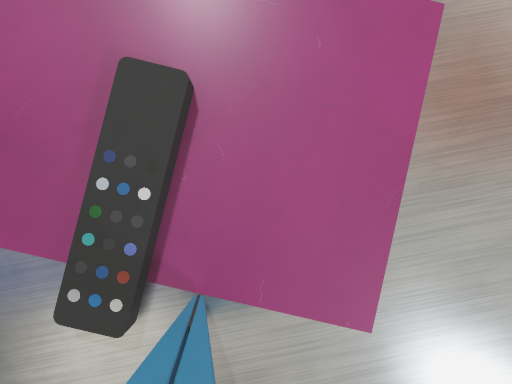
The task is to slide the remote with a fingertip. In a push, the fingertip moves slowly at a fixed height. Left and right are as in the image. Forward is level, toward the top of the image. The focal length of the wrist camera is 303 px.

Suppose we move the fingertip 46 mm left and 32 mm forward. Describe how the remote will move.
It slides, and turns clockwise by about 15° (seen from above).

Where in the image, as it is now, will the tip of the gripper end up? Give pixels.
[122, 254]

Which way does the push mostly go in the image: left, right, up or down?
left

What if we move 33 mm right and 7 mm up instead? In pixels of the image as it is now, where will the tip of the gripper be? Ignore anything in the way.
[254, 311]
